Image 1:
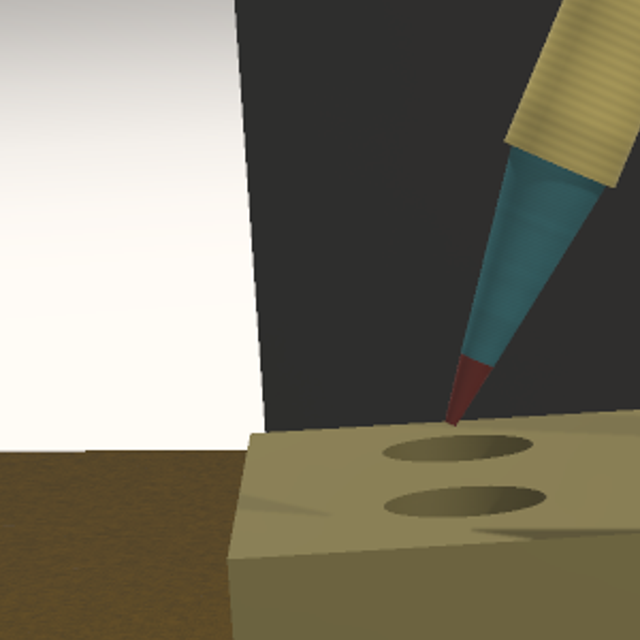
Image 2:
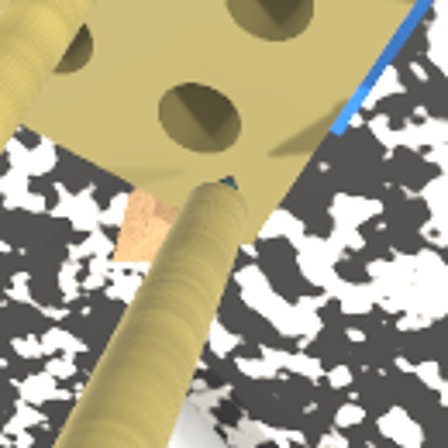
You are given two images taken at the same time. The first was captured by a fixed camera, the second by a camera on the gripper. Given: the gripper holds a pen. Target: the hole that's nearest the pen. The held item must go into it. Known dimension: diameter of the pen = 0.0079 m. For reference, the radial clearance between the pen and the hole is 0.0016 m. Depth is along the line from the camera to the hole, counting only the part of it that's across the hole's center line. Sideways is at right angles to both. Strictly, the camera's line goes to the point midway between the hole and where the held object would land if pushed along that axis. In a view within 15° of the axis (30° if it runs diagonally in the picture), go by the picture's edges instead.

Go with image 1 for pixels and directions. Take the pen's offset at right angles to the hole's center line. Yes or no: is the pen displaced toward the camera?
Yes
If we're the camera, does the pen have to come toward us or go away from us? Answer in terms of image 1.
away from us
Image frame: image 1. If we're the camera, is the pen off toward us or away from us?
toward us
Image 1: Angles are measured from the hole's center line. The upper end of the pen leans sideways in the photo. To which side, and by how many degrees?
Right, 26°
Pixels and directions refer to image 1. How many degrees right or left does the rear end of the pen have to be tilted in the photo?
26° left.
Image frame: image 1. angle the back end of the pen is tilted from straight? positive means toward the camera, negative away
-4°
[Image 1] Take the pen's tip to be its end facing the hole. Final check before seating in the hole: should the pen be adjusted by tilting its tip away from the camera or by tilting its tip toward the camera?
It should be adjusted by tilting its tip 4° away from the camera.
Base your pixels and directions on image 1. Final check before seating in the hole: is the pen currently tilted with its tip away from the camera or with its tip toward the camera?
It is tilted with its tip 4° toward the camera.
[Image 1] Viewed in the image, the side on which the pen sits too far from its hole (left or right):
Left
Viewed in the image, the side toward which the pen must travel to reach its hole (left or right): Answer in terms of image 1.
Right
